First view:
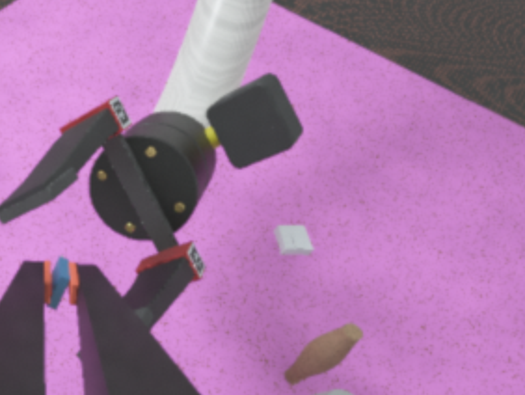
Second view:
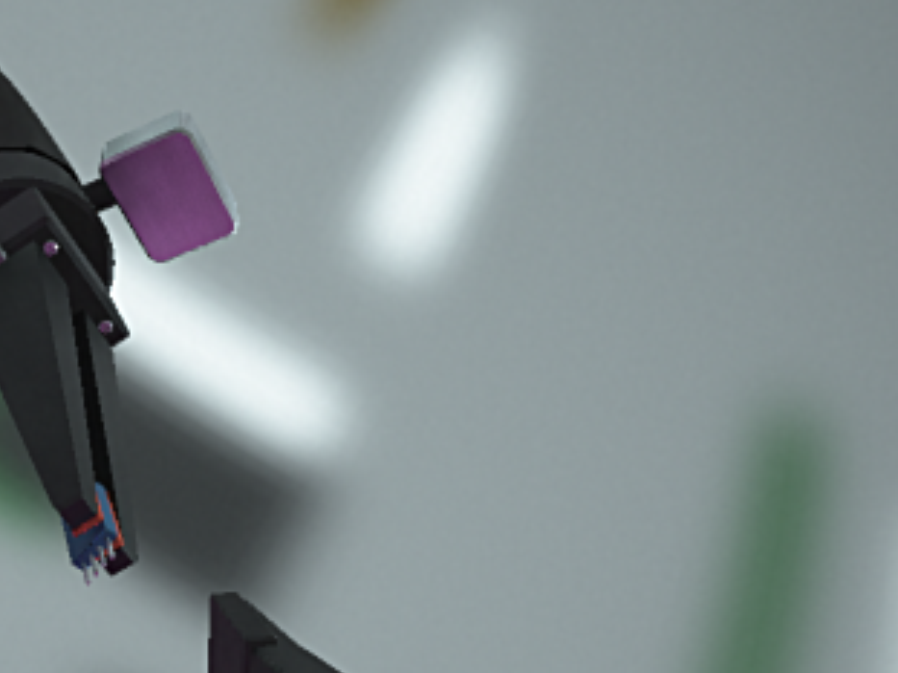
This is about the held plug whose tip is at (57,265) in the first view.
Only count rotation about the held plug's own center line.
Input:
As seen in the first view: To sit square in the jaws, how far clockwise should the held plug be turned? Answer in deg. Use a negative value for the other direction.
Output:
-19
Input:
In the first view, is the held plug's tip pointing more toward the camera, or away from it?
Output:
away
